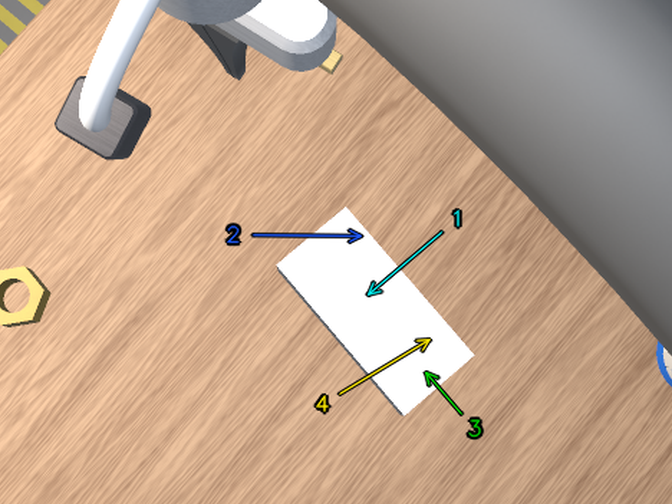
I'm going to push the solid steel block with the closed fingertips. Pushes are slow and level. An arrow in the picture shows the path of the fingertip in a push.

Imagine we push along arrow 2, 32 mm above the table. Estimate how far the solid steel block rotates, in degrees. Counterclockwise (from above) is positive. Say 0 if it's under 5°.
-20
